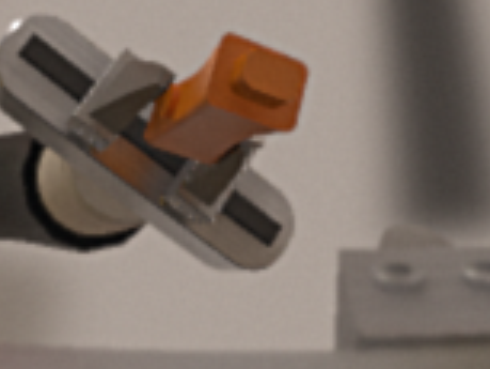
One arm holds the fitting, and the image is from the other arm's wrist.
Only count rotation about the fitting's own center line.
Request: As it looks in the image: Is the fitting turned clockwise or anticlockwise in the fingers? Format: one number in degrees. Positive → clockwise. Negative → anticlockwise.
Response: -19
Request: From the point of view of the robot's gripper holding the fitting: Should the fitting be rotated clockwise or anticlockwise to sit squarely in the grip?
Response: anticlockwise
